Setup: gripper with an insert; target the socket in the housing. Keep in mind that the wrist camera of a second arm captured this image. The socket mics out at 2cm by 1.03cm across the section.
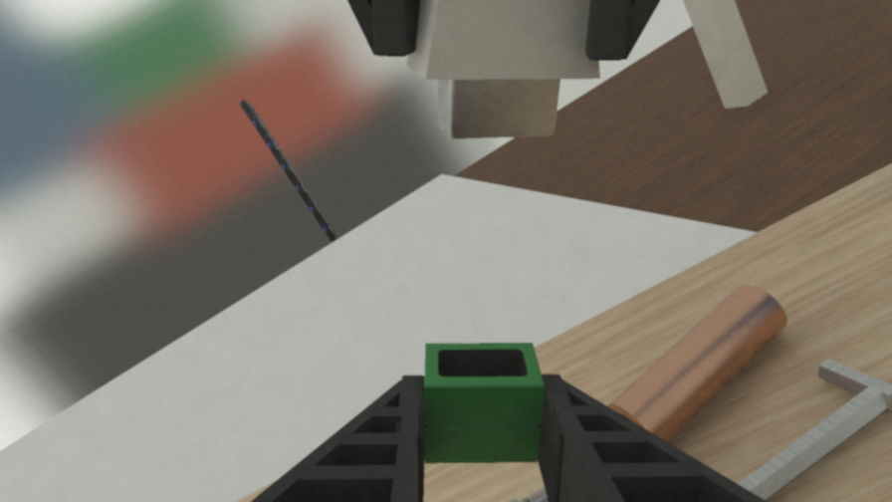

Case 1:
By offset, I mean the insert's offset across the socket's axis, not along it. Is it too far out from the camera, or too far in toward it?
Too far in toward the camera, 7.8 mm.
